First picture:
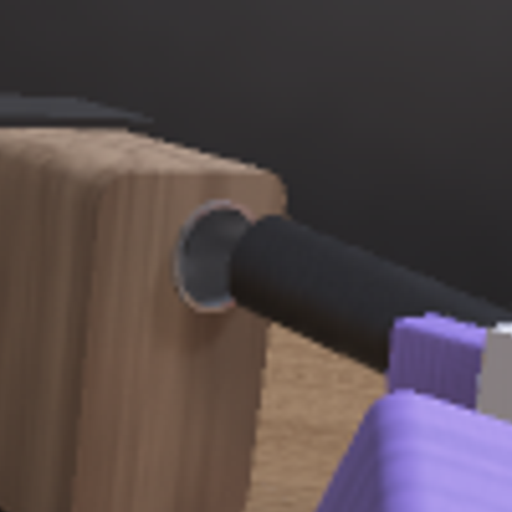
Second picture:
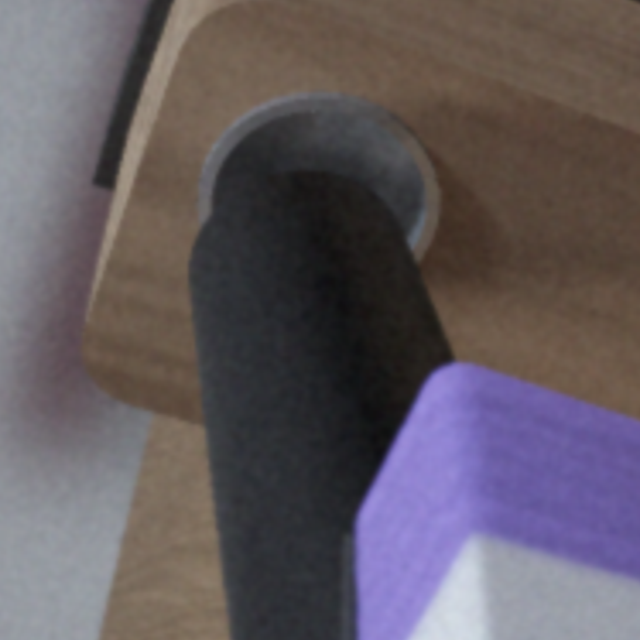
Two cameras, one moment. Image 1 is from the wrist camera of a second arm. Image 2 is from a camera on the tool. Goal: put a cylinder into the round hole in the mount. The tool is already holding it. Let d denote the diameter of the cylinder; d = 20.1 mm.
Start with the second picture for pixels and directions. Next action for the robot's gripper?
Tilt the cylinder's tail end 7° left and 2° to the far side, pivoting on its tip. Shift the cylinder 2 mm right and 1 mm to the far side. Then push it straight in.
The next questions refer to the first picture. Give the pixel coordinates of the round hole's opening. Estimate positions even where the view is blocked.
(219, 257)
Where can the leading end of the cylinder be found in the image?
(262, 262)
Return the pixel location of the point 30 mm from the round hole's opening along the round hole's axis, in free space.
(319, 293)
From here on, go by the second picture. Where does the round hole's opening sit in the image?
(318, 207)
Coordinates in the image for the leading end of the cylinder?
(299, 271)
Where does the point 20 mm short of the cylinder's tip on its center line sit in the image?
(331, 396)
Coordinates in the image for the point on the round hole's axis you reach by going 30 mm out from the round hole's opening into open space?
(324, 390)
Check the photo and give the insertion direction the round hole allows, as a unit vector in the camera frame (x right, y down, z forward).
[-0.04, -0.62, 0.79]
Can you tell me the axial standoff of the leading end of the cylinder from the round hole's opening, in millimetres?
13 mm
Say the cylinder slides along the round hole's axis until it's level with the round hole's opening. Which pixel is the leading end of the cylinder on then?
(298, 201)
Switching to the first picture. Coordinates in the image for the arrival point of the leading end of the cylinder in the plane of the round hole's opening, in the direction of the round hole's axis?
(220, 248)
